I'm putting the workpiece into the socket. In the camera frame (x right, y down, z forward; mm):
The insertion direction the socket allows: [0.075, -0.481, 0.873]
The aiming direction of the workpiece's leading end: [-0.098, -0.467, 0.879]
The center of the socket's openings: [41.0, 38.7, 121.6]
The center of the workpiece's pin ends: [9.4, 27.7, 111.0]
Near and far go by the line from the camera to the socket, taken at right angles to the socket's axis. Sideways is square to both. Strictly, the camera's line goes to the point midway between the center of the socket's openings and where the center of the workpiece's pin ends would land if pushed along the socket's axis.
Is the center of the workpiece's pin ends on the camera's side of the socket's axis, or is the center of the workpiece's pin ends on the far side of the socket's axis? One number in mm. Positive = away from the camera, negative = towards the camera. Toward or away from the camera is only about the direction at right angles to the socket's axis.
-21
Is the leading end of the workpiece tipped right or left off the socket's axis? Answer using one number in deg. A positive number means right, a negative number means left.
-10
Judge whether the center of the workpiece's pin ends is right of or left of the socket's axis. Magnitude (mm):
Left, 27 mm
